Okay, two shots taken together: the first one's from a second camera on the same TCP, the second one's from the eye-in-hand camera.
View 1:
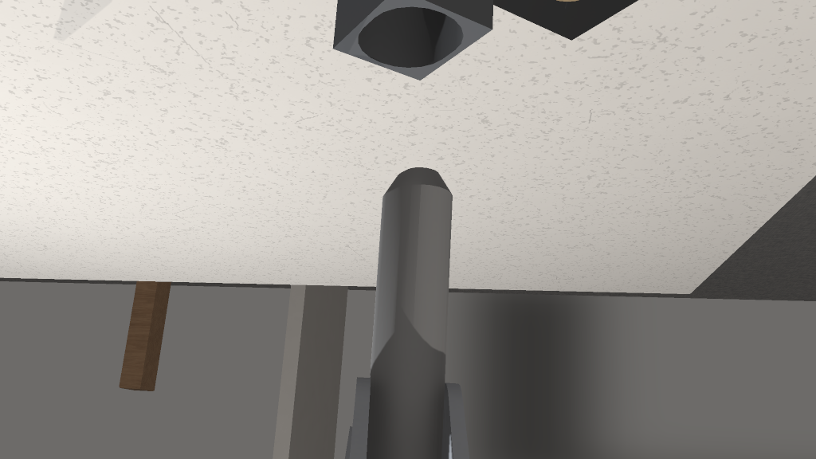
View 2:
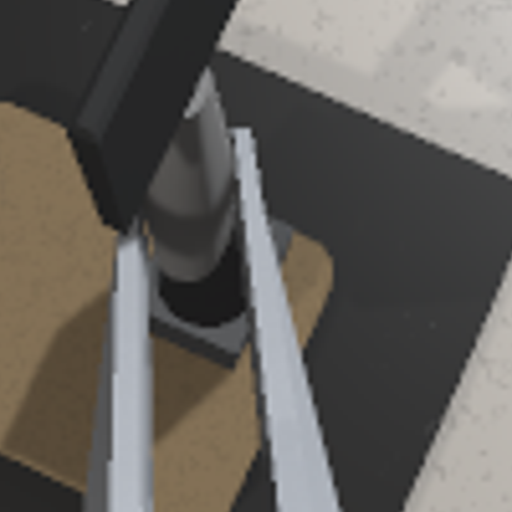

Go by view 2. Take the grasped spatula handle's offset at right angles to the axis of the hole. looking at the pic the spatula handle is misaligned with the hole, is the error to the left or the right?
to the left
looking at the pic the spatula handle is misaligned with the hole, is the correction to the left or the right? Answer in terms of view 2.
to the right
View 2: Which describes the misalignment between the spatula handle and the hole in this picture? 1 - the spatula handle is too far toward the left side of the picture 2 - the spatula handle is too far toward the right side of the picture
1
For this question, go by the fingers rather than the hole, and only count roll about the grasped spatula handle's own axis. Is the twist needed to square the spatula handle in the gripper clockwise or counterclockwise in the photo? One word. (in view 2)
counterclockwise
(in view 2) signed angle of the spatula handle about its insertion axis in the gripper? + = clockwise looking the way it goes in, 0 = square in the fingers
+28.4°
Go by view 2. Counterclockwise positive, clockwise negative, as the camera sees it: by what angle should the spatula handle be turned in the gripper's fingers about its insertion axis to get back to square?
28.4°
